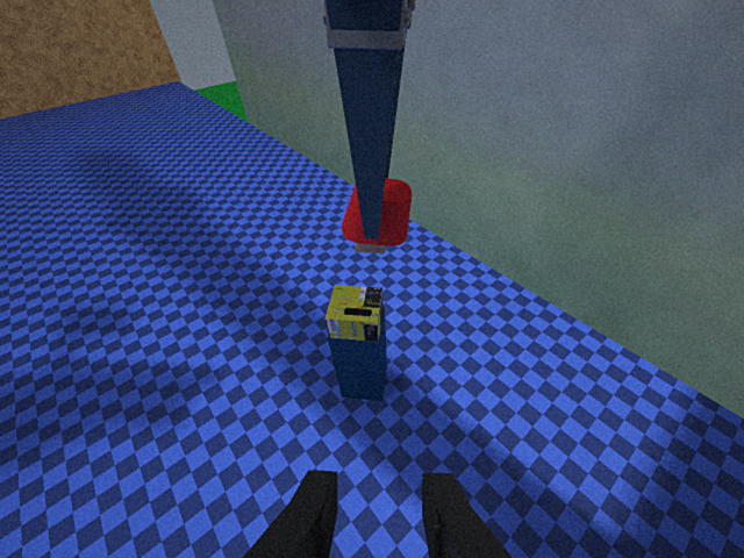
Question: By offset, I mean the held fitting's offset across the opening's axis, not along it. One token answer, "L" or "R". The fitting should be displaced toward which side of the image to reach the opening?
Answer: L
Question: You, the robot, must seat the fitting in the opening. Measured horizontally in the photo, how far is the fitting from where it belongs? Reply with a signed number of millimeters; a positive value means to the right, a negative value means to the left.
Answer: +13.6 mm
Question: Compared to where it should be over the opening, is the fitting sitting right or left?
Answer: right
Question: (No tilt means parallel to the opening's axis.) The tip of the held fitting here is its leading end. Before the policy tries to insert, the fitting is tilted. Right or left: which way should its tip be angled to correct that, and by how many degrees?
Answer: Right, 11 degrees
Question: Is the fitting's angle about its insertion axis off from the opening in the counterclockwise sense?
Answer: Yes.
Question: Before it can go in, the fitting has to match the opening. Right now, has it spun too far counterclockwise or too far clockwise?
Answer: counterclockwise
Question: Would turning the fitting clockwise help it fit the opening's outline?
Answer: Yes.
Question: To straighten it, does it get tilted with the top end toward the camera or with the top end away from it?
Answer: Top away
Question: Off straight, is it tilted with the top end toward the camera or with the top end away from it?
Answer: Top toward
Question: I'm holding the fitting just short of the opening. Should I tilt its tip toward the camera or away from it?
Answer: Toward the camera.
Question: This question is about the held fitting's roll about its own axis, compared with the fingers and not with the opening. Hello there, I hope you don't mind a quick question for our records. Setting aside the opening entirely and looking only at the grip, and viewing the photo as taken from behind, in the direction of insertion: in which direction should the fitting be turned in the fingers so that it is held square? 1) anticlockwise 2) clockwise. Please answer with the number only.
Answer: 2
